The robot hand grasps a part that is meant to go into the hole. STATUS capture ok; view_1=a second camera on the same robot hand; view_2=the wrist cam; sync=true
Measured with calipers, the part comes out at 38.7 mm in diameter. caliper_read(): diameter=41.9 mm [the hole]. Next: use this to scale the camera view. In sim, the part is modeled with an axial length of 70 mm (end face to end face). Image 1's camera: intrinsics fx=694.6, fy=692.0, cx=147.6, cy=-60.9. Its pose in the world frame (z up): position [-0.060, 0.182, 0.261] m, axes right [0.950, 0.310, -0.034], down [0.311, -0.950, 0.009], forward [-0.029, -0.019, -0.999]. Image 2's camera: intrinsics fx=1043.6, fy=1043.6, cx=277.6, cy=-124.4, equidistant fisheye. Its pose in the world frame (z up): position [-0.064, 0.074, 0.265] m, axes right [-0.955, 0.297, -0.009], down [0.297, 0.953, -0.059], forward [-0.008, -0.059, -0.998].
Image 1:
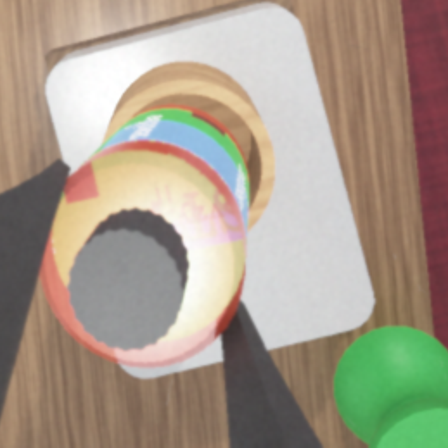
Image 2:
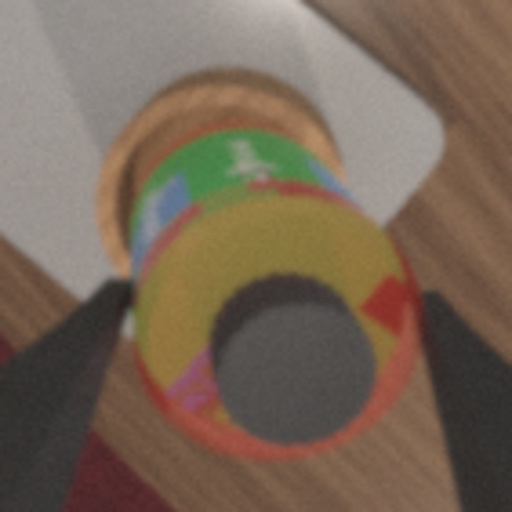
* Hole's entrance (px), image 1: (186, 167)
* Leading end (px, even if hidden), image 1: (175, 177)
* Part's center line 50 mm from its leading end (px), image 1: (144, 245)
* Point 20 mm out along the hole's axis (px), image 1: (188, 194)
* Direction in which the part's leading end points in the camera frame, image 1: [0.16, 0.08, 0.98]
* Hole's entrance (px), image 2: (221, 210)
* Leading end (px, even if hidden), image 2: (236, 222)
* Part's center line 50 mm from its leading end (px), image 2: (274, 318)
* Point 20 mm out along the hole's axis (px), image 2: (214, 239)
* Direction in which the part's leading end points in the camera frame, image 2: [-0.14, 0.06, 0.99]
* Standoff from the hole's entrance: 11.8 mm
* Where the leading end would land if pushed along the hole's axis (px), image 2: (239, 206)
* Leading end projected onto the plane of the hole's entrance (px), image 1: (174, 162)
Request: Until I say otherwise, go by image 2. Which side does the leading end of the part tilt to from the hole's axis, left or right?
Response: Left
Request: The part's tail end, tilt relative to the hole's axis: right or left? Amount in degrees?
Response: Right, 8.4 deg
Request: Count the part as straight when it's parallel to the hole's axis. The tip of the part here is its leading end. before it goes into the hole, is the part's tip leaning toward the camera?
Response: no
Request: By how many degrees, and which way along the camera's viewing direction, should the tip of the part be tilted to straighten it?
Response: 1.8° toward the camera
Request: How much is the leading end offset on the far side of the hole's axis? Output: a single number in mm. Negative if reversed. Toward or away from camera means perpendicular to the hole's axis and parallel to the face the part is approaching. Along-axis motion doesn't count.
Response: -1.5
